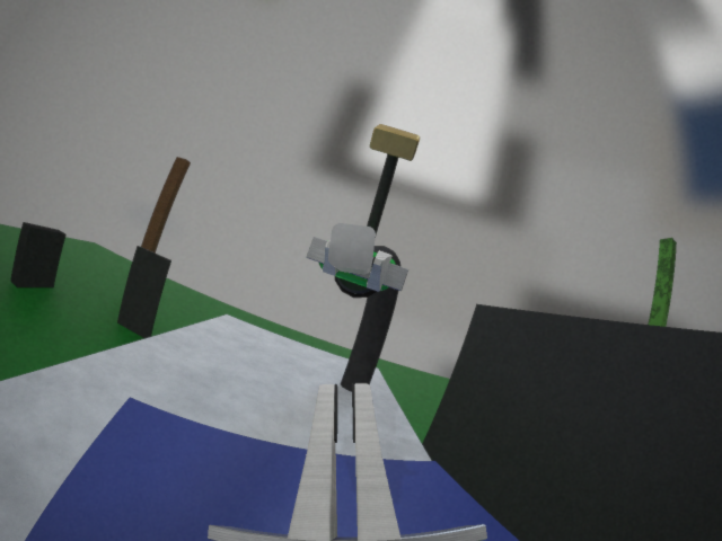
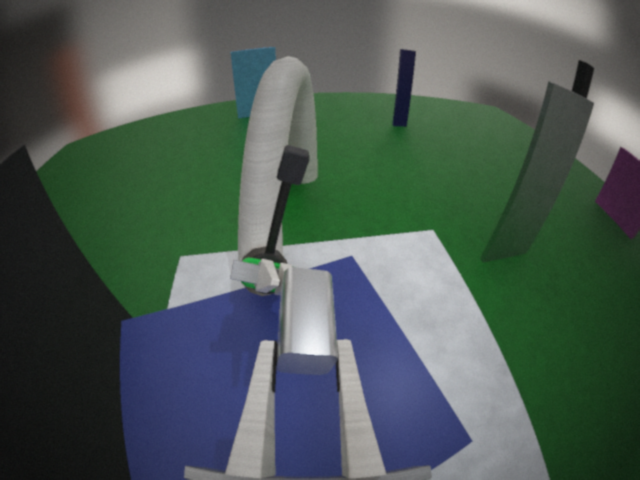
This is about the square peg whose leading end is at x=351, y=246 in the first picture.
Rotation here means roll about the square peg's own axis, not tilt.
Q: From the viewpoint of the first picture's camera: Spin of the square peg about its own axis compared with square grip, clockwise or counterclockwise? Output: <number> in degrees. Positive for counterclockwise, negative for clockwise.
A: 12.2
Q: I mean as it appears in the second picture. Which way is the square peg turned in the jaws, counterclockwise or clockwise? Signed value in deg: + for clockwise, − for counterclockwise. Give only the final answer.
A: 12.2
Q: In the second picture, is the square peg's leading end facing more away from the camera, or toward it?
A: away
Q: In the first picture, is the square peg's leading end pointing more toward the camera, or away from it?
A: toward
